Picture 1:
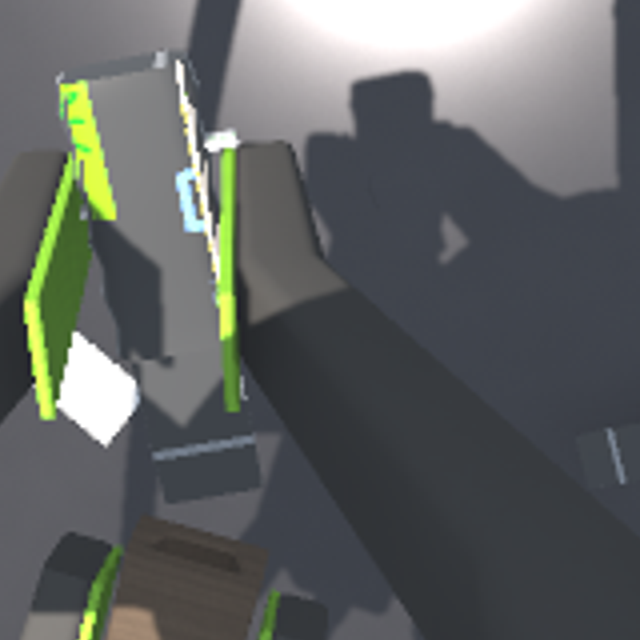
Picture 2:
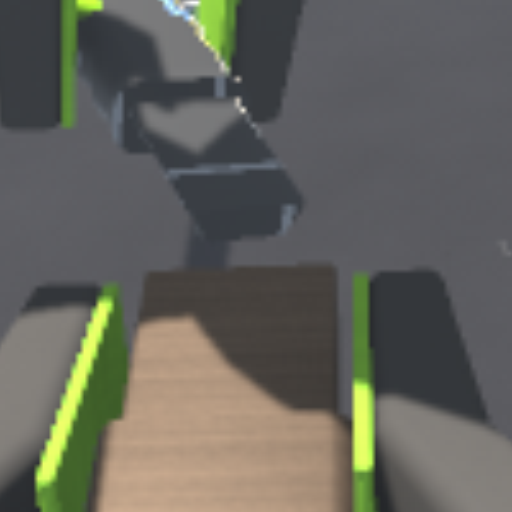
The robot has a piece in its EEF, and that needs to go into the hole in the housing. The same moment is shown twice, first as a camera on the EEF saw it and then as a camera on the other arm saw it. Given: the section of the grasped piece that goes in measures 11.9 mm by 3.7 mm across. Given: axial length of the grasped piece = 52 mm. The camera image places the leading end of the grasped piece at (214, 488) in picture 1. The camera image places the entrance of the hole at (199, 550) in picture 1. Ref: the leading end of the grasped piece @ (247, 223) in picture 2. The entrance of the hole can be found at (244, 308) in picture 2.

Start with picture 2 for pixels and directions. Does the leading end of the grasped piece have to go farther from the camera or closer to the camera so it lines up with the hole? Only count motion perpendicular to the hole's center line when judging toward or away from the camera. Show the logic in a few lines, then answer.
Picture 2: tip at (247, 223), hole at (244, 308)
Picture 1: tip at (214, 488), hole at (199, 550)
Let g be the gap along the axis, d the offset away from picture 2's camera, and s the offset to the right in picture 2
s ≈ -0.3 mm
In picture 2 it looks 8.1 mm out along the axis: 0.58 g - 0.81 d = 8.1
In picture 1 it looks 7.5 mm out along the axis: 0.82 g + 0.56 d + 0.06 s = 7.5
Solving: g = 10.7 mm, d = -2.3 mm
=> Farther
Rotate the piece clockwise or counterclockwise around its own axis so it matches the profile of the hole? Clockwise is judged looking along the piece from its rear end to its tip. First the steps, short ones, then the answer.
Across its tip, its midline runs from (192, 228) to (301, 218)
Matched to the hole, that would run from (192, 238) to (301, 208)
So it's rolled about 12° counterclockwise
=> Clockwise
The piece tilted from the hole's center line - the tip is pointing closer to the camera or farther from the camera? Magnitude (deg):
2° farther
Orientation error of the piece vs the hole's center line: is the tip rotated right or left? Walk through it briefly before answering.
Tip at (247, 223)
30 mm back along its center line: (152, 71)
If it were straight, that would be at (259, 78)
The difference has a component of 105.9 px left
At about 9.18 px/mm, that's 105.9 / 9.18 = 11.5 mm
Its rear end leans asin(11.5 / 30) = 23° that way, so its tip points right
=> Right
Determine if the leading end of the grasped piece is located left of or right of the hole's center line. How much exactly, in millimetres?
0.3 mm left
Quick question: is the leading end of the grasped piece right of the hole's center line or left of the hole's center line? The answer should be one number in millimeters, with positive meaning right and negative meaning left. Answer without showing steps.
-0.3
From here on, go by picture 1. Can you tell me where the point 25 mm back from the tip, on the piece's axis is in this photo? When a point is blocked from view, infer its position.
(173, 301)
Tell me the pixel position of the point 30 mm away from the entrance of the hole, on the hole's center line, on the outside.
(252, 337)
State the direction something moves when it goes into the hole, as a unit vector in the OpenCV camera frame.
[-0.22, 0.90, 0.37]
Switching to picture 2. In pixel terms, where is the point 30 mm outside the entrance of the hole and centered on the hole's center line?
(256, 144)
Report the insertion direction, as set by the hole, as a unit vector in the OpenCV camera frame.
[0.01, 0.63, -0.78]
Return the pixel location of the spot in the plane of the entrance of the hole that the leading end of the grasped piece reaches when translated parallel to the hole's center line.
(242, 286)
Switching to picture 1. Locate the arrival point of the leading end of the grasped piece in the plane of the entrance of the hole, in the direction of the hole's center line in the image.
(196, 561)
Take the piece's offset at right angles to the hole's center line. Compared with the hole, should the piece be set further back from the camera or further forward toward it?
Further back
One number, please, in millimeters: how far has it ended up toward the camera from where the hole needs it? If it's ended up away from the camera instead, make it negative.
+2.4 mm
